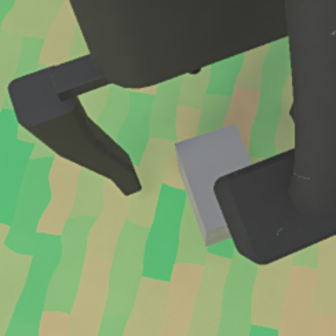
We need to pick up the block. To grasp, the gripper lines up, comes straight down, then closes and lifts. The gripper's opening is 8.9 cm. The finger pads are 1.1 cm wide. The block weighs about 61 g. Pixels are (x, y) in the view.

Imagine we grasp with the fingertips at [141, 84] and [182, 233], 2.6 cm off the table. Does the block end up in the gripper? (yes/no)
no
